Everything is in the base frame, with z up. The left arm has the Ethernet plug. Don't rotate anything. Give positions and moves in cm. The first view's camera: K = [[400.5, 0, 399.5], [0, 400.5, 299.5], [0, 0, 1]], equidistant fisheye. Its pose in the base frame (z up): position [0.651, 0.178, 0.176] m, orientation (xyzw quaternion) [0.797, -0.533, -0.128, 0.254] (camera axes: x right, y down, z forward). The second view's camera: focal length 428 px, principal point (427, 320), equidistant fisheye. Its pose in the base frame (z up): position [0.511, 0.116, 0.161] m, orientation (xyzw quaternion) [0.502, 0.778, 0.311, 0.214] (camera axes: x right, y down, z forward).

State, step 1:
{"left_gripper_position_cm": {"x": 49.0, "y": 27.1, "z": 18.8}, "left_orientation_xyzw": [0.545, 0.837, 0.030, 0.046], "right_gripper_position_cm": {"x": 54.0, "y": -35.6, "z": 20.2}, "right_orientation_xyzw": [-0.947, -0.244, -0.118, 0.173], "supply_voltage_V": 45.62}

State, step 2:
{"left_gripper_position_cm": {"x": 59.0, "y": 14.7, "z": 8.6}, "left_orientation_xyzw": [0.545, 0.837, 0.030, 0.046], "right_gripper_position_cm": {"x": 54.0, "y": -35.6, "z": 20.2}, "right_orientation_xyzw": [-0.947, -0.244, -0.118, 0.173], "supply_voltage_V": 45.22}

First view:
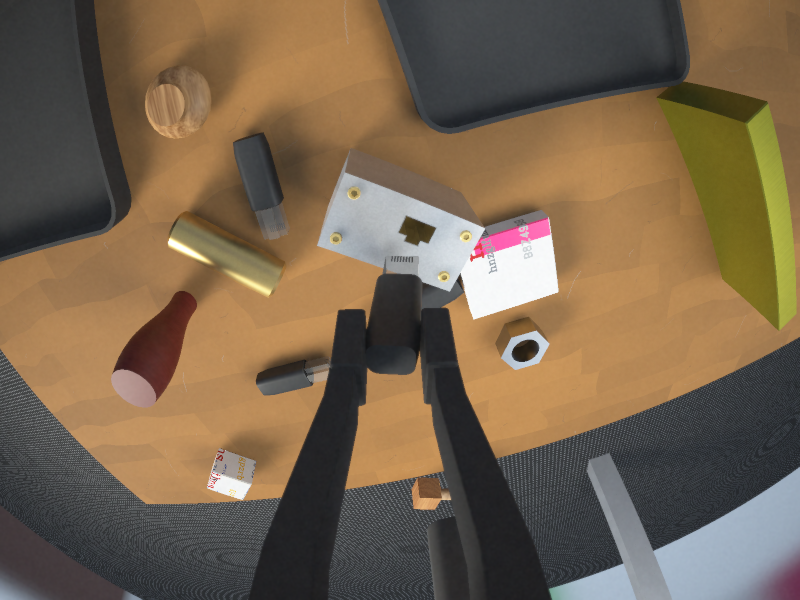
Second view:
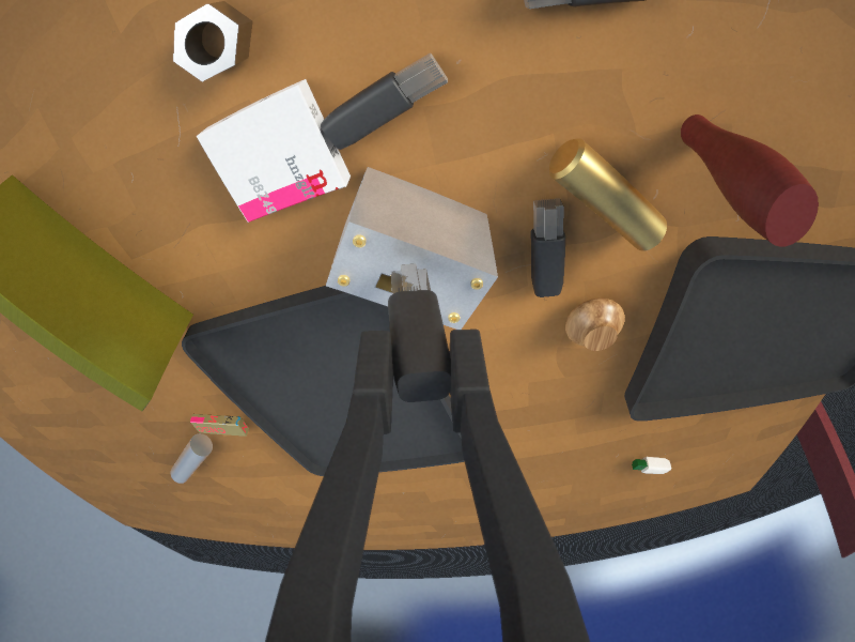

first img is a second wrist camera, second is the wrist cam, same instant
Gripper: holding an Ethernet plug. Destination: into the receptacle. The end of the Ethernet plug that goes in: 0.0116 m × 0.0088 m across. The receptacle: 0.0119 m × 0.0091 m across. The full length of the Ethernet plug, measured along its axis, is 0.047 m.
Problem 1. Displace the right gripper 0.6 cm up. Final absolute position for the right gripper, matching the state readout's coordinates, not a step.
{"x": 54.0, "y": -35.6, "z": 20.8}
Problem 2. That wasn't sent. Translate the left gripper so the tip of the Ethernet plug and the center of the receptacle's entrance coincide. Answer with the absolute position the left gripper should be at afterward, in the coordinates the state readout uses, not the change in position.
{"x": 60.1, "y": 14.5, "z": 7.8}
